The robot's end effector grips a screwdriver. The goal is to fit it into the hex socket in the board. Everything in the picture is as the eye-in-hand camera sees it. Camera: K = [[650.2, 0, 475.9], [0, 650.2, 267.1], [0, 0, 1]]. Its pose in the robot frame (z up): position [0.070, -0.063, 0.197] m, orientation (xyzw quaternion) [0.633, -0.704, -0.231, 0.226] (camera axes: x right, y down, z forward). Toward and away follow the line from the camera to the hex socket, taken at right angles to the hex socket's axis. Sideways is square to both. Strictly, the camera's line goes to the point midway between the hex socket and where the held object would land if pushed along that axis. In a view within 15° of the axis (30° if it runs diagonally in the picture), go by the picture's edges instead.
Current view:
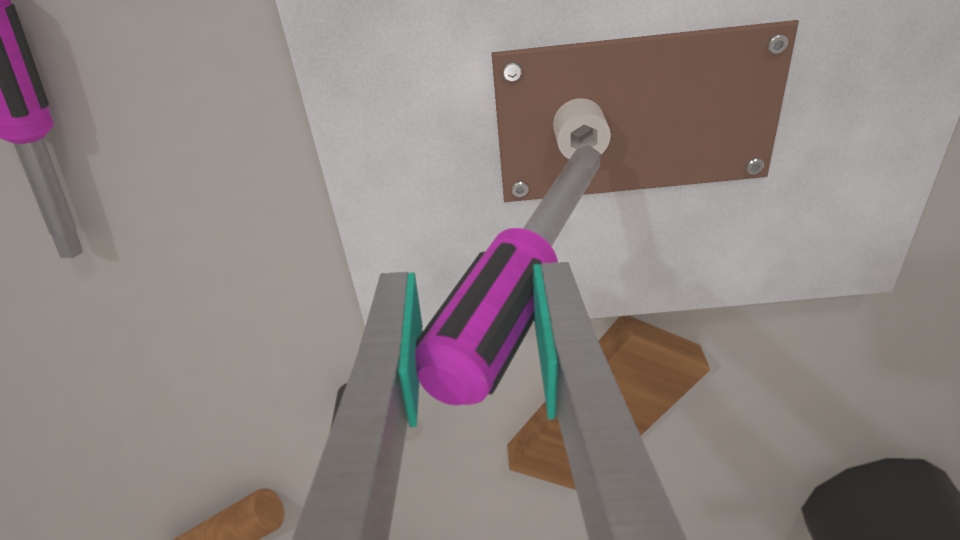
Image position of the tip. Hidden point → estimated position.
x=588, y=156
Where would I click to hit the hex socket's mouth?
x=583, y=138
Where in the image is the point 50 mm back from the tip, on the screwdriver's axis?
x=521, y=262
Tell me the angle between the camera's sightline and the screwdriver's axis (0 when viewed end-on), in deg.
34°
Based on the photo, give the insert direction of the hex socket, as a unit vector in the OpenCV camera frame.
[-0.03, -0.61, 0.79]
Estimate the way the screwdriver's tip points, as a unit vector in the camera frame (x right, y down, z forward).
[0.43, -0.60, 0.68]
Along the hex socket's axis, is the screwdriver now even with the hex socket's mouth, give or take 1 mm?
no
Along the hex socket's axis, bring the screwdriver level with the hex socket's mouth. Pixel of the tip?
x=583, y=143
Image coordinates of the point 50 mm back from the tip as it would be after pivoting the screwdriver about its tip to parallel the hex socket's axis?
x=625, y=264
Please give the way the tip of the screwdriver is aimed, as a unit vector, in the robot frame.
[0.02, -0.45, -0.89]
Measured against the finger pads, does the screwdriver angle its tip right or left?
right
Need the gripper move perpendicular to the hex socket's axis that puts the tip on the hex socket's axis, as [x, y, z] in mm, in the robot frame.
[1.5, 0.0, 0.0]
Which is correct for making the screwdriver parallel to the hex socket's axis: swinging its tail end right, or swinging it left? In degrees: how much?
right, 26°
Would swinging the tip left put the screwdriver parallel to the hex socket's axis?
yes
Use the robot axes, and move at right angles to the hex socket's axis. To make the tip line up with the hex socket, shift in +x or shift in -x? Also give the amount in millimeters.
+x, 1.5 mm
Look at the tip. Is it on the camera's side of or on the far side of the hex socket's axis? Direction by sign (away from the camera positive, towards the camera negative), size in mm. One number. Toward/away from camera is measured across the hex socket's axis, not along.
1.4
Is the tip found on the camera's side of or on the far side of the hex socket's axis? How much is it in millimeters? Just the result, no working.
far side, 1.4 mm
